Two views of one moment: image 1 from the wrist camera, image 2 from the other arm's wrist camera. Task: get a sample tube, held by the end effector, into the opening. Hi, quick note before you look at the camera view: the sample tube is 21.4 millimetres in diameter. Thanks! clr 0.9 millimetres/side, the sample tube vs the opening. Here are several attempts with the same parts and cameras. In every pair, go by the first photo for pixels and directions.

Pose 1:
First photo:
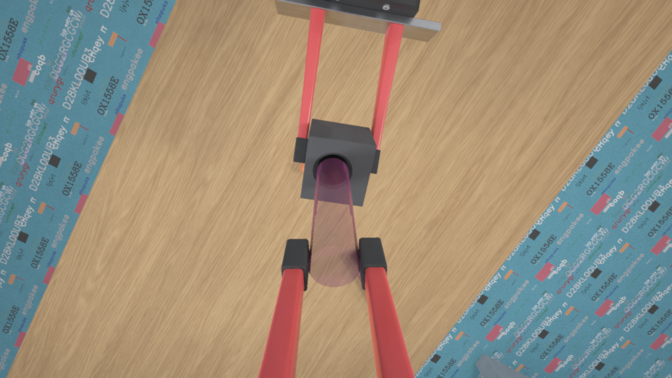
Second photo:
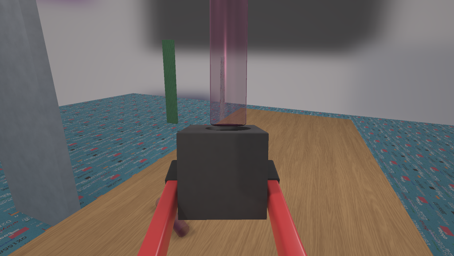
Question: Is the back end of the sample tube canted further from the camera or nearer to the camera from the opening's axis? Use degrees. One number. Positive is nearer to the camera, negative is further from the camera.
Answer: 0
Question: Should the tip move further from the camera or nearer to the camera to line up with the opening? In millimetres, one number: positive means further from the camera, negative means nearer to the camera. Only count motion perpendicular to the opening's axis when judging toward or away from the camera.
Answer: 0
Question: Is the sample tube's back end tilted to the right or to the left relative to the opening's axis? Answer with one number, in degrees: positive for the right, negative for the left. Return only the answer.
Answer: 0
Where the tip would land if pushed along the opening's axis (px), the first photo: (332,171)

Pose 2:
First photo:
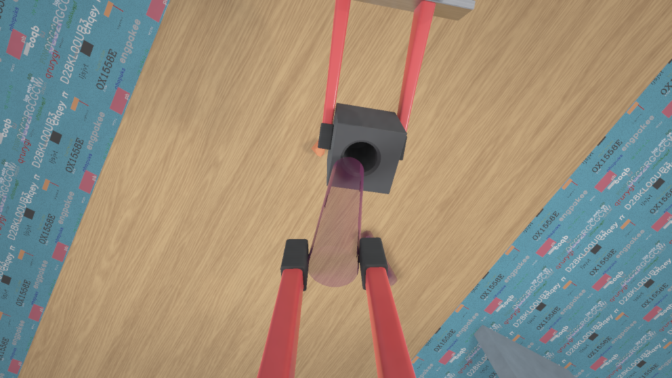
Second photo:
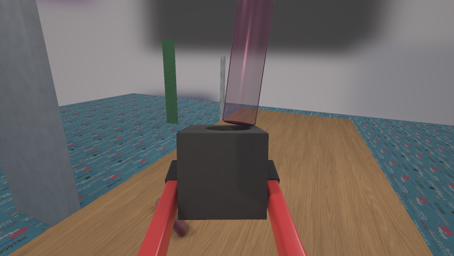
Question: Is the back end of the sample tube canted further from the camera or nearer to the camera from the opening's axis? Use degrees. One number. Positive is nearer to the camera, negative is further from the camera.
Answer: +5
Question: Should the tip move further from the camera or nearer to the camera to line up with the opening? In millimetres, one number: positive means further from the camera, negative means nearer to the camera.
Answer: -7
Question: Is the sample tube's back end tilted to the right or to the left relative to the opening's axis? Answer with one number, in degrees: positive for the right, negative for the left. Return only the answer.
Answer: -6
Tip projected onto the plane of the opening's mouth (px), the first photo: (347,169)
